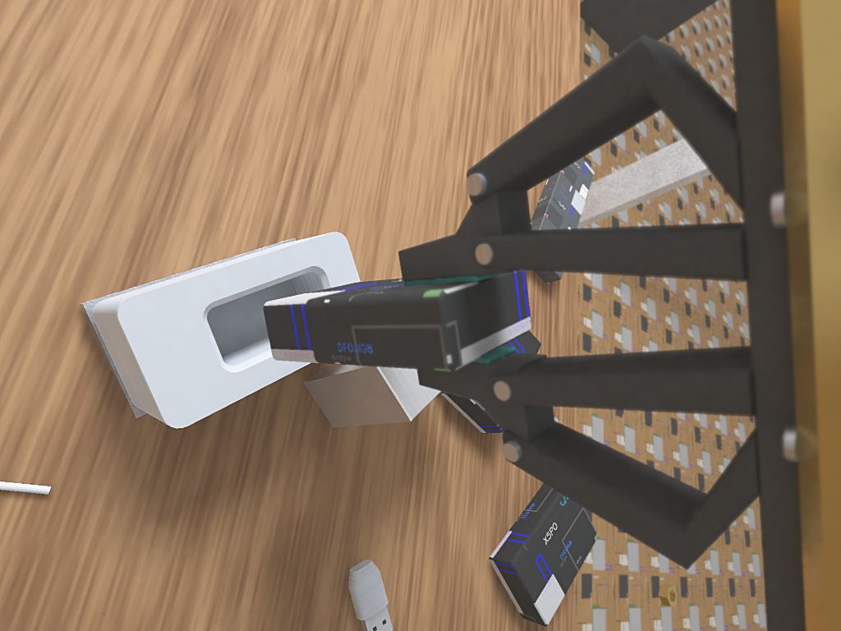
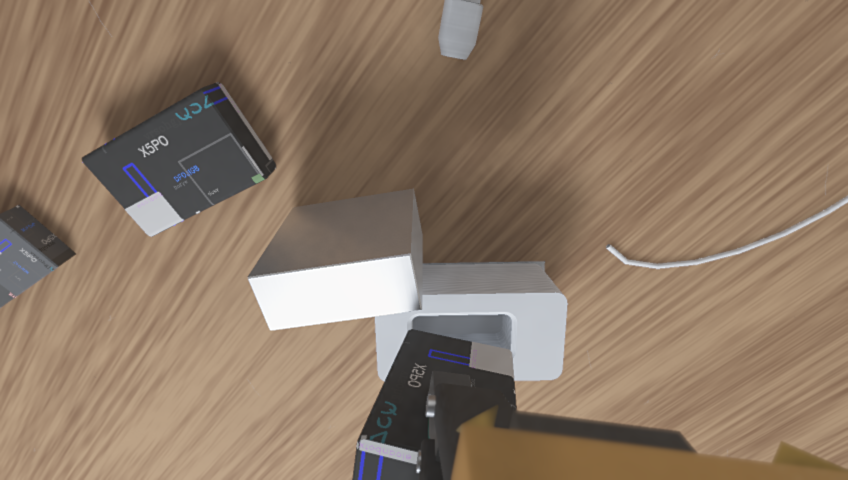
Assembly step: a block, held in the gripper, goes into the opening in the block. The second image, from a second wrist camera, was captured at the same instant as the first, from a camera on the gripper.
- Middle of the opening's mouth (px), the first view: (277, 316)
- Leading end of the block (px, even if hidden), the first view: (320, 318)
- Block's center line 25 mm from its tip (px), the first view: (373, 316)
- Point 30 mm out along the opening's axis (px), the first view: (320, 316)
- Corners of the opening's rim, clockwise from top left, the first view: (205, 311), (320, 268), (337, 320), (229, 370)
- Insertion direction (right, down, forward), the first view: [-0.68, 0.00, 0.74]
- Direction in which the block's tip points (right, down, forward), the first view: [-0.79, 0.02, 0.62]
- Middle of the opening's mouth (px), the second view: (461, 338)
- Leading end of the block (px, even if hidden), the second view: (456, 358)
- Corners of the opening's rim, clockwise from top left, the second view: (410, 317), (513, 315), (511, 358), (412, 360)
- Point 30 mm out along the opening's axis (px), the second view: (468, 375)
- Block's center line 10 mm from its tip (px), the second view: (453, 371)
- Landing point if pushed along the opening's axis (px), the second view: (452, 333)
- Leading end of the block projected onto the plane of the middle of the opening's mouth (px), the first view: (290, 317)
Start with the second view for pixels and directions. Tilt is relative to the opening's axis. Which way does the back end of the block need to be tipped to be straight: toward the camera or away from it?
The back end needs to be tipped away from the camera.
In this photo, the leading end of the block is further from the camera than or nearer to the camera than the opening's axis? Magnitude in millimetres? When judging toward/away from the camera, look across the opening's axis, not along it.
3.0 mm nearer
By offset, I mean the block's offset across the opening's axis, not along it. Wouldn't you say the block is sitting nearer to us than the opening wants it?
Yes
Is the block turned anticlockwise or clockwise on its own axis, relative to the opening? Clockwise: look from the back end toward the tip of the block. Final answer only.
Clockwise
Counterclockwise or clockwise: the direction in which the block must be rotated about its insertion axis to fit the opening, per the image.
counterclockwise
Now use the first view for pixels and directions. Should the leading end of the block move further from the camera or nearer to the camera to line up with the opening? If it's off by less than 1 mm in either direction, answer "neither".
Nearer
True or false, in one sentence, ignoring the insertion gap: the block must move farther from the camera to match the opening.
False, it must not move farther from the camera.
